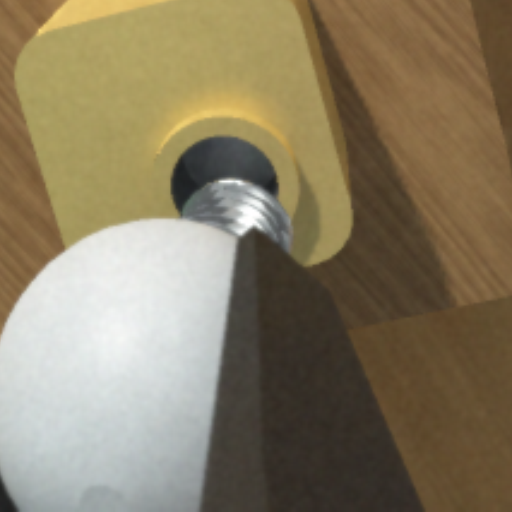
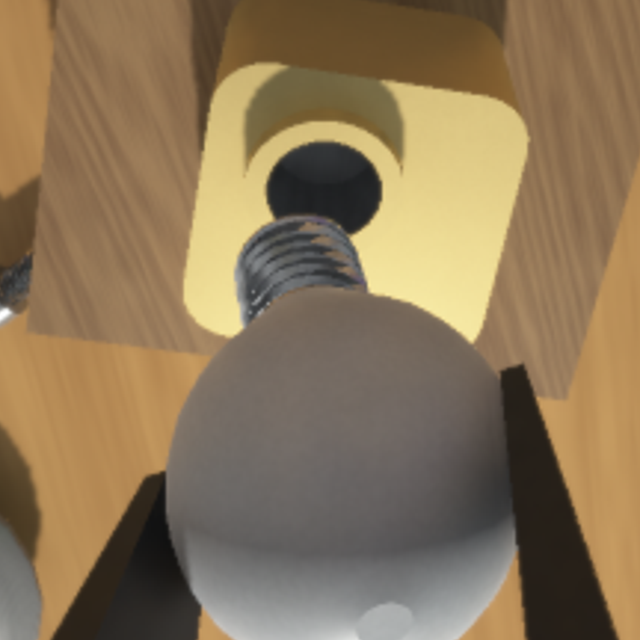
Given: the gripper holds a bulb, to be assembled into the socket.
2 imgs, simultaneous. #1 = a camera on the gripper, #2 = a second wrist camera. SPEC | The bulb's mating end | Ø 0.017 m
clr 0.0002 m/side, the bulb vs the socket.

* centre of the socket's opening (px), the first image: [224, 187]
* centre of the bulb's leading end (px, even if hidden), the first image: [237, 230]
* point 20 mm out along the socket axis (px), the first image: [214, 240]
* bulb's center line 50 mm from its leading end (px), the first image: [130, 456]
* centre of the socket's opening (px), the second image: [324, 192]
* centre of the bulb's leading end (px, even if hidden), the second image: [295, 264]
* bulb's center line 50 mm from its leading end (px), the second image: [367, 557]
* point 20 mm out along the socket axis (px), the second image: [322, 270]
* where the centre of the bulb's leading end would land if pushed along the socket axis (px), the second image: [300, 190]
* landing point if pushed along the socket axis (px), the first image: [245, 181]
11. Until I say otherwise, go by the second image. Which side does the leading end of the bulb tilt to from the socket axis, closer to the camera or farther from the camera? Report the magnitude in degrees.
0°
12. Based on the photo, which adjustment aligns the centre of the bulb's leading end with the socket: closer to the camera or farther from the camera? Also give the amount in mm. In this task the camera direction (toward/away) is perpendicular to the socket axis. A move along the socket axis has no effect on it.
farther, 0.2 mm
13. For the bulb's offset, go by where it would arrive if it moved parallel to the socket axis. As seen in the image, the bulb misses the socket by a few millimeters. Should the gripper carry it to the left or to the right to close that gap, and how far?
To the right, 3.6 mm
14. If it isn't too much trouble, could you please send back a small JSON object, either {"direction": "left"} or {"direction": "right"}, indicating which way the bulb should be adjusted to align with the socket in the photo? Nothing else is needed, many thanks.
{"direction": "right"}
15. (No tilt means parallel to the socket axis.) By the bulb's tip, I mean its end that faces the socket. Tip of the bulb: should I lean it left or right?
Right.
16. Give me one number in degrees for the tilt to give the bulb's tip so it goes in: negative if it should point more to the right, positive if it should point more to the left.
-10°
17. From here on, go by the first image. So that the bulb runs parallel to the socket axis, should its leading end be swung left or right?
left
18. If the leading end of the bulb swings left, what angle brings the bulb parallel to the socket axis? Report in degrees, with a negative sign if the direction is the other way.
+9
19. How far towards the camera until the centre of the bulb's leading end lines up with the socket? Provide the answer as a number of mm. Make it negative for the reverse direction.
-1.8
